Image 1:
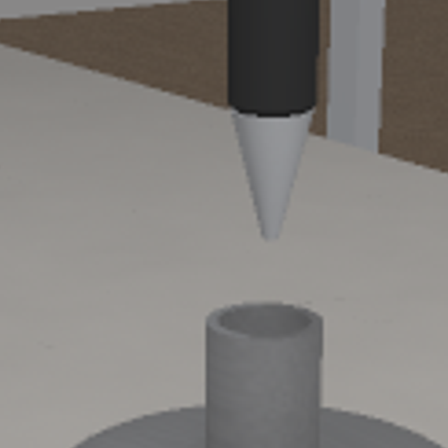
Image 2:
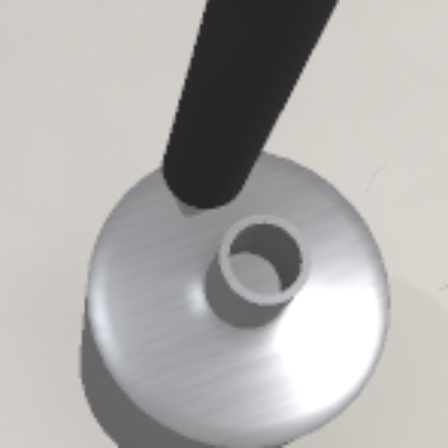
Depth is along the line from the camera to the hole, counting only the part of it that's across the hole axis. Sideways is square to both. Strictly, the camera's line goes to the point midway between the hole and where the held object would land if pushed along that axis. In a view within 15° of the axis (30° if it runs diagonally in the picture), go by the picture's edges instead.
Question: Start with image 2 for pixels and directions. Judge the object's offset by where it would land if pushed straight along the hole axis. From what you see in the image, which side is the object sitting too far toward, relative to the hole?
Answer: The left
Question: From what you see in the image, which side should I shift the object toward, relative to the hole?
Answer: The right
